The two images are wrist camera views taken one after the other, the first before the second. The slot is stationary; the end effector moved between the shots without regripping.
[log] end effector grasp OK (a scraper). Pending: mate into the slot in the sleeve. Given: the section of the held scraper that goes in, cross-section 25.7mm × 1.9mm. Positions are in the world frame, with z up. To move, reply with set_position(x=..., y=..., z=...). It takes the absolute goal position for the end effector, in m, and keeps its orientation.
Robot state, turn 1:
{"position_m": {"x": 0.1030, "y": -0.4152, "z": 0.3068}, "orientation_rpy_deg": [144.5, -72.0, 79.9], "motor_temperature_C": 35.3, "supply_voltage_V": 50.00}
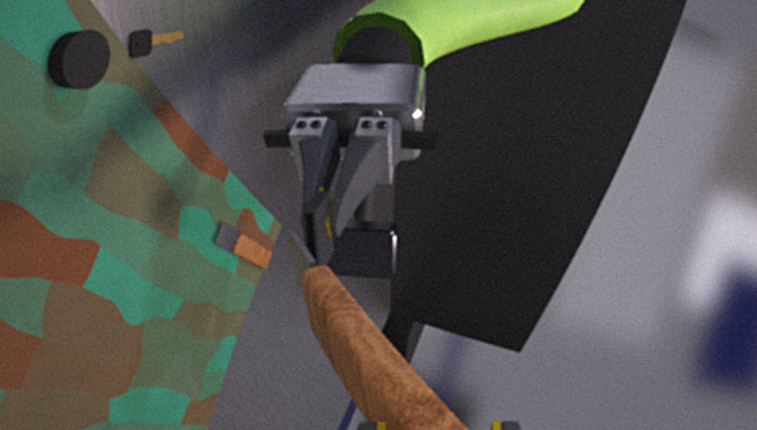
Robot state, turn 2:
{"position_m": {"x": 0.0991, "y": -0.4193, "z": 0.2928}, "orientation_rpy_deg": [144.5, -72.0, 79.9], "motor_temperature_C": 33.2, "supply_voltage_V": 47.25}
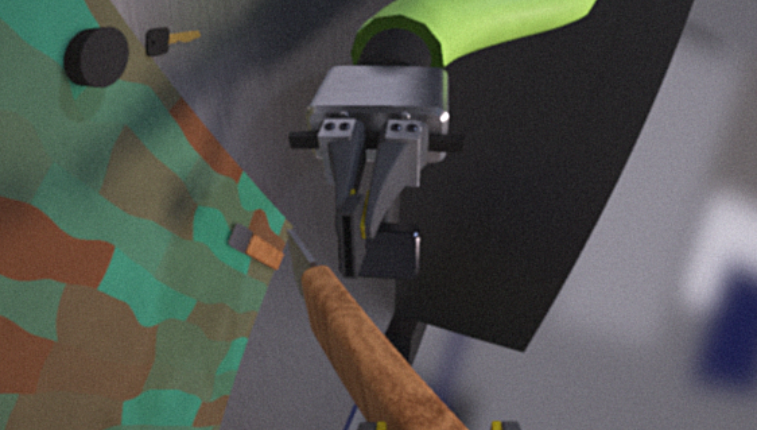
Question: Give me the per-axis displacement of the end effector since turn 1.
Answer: {"x": -0.0039, "y": -0.0041, "z": -0.0140}
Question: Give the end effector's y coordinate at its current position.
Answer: -0.4193 m
